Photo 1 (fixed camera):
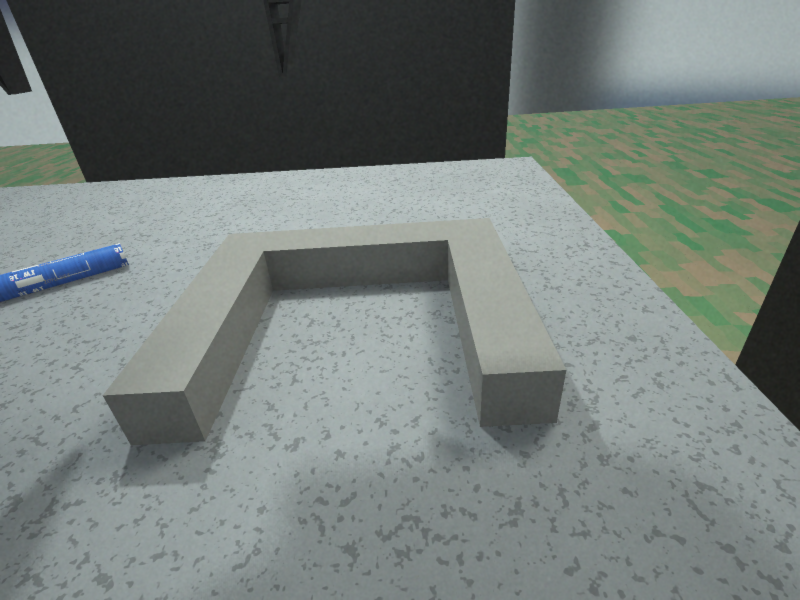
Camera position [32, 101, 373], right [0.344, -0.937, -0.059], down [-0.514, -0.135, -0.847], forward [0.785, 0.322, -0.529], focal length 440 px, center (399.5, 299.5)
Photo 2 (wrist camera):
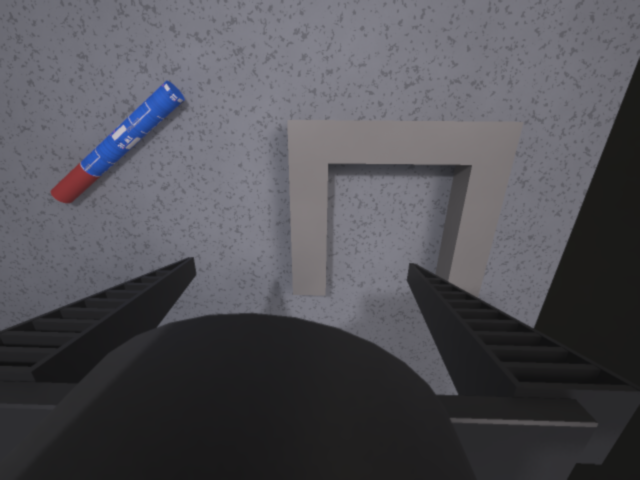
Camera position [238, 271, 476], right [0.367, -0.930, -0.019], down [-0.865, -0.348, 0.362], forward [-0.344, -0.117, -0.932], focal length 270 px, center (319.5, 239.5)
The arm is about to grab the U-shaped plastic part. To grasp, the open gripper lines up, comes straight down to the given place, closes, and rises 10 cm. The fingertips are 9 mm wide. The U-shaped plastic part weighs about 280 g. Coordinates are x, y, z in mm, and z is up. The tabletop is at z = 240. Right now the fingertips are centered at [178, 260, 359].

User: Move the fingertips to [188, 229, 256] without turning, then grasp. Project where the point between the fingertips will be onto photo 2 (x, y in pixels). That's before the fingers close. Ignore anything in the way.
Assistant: [349, 213]

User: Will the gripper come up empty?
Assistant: No
